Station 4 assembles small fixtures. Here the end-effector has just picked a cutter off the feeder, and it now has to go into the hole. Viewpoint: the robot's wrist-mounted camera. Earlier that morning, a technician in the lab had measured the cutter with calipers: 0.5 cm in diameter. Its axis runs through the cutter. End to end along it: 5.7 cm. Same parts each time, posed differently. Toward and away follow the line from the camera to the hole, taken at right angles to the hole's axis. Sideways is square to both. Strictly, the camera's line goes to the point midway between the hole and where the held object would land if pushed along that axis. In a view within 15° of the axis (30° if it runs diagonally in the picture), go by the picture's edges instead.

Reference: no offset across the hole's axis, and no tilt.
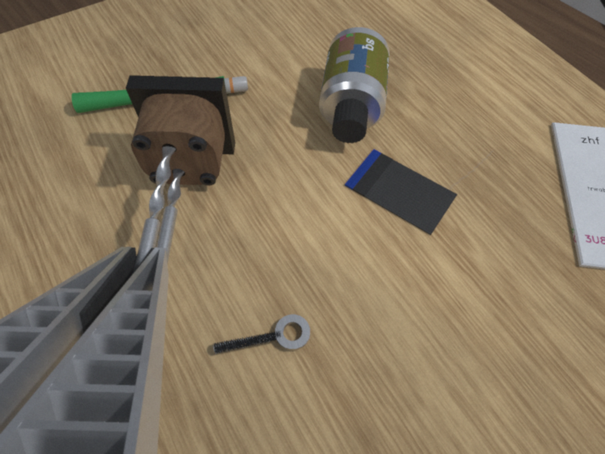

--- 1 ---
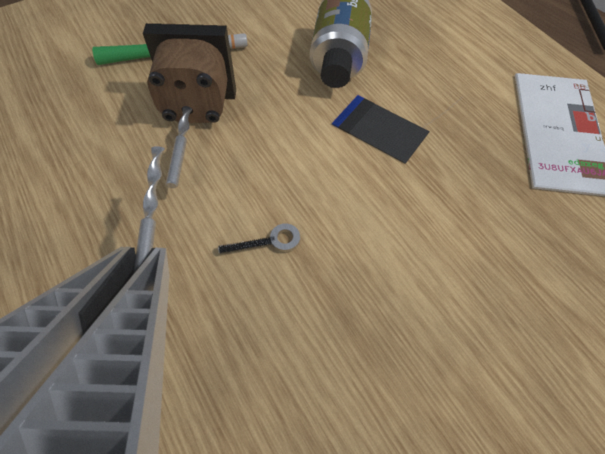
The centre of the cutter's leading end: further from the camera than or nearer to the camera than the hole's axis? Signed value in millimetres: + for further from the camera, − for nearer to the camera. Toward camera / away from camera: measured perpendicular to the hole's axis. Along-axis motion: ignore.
-7.6
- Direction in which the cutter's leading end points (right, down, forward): [-0.06, -0.87, 0.49]
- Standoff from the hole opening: 42.2 mm

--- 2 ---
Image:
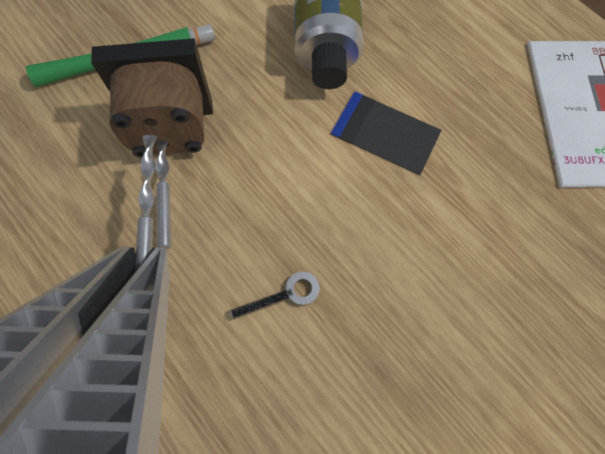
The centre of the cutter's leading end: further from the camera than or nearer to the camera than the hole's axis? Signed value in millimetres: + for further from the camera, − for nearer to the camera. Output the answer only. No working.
1.2
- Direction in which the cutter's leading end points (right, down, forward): [-0.07, -0.94, 0.35]
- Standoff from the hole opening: 5.1 mm

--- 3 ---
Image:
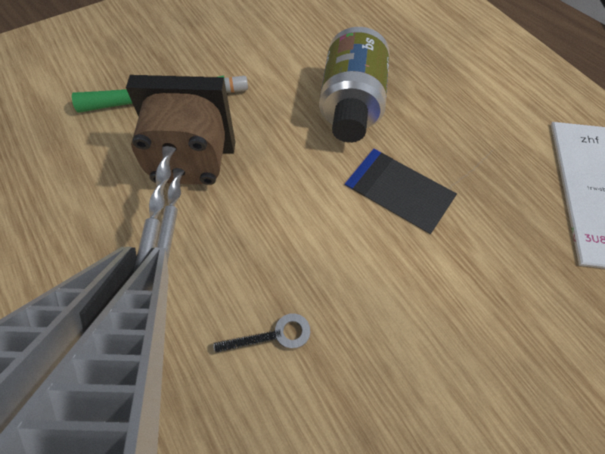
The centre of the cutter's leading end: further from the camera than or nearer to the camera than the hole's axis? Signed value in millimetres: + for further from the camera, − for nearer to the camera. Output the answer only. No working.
0.0
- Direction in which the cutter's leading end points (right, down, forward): [0.03, -0.87, 0.50]
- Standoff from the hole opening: 0.5 mm

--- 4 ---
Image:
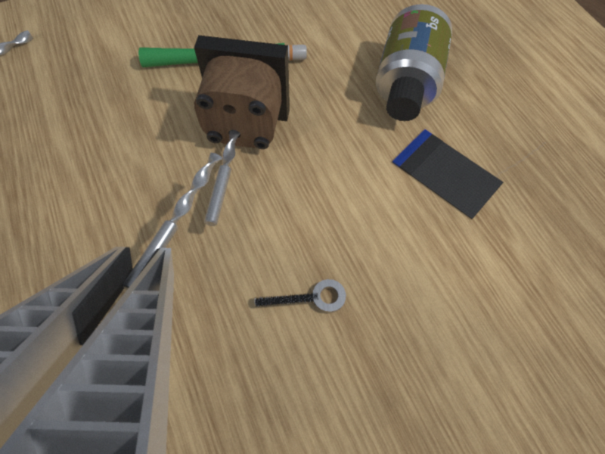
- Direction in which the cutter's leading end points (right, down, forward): [0.39, -0.80, 0.45]
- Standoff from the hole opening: 22.1 mm
